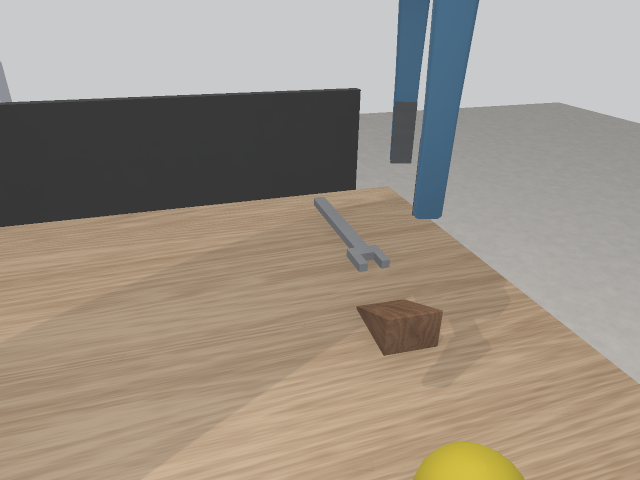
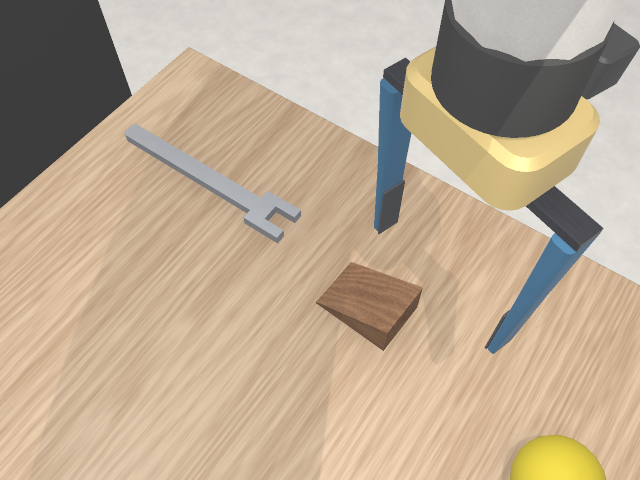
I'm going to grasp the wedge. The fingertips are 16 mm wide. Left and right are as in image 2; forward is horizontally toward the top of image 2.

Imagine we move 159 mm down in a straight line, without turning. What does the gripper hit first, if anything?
The wedge
